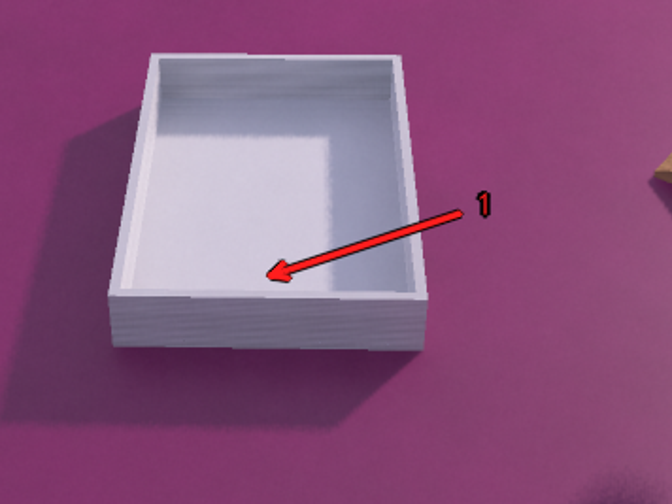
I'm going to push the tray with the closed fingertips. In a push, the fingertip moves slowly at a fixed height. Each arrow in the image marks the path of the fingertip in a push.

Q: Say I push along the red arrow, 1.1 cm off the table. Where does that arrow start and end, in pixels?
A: From [459, 213] to [271, 275]

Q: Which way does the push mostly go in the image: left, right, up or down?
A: left

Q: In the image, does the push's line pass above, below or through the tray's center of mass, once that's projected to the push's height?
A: Below it

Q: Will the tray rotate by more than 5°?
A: Yes.
